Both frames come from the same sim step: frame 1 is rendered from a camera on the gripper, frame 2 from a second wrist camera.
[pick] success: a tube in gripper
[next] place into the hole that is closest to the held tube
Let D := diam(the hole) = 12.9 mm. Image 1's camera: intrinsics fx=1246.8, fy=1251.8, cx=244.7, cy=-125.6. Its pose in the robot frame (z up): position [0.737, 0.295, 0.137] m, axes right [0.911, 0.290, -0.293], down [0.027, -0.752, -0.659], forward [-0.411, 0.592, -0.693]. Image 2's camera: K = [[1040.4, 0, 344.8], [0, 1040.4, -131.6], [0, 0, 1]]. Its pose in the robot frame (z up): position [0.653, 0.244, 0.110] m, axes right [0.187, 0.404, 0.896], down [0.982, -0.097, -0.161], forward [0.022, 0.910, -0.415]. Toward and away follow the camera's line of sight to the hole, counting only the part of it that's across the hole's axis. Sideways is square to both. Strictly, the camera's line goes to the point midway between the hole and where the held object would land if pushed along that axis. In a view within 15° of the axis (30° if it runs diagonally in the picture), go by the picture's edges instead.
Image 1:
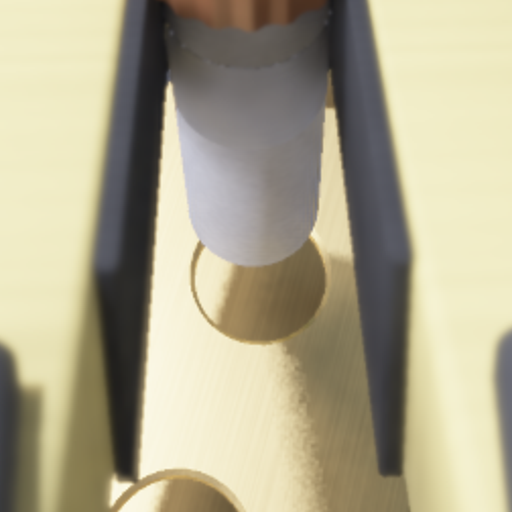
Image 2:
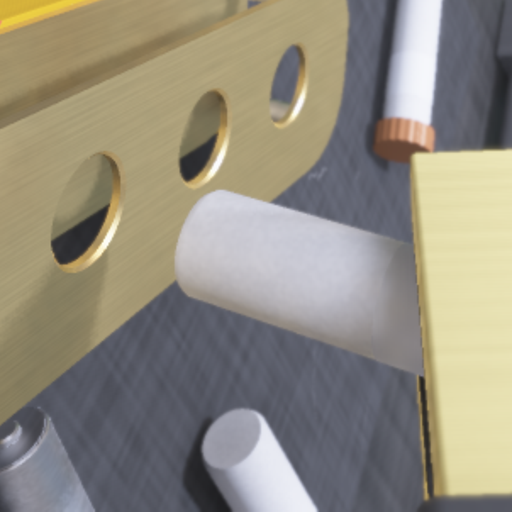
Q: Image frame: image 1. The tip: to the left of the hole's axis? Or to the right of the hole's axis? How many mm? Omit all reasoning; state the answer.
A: left, 0.5 mm
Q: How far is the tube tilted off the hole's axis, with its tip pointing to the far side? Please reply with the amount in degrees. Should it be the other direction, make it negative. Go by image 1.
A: 0
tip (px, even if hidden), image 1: (253, 207)
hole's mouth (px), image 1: (260, 272)
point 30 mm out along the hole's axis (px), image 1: (258, 129)
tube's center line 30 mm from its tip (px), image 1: (247, 27)
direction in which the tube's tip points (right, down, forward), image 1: [0.02, 0.62, 0.78]
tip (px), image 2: (200, 240)
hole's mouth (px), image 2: (90, 211)
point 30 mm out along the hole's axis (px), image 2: (324, 285)
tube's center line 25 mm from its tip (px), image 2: (412, 307)
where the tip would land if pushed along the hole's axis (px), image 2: (91, 206)
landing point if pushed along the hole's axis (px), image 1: (255, 269)
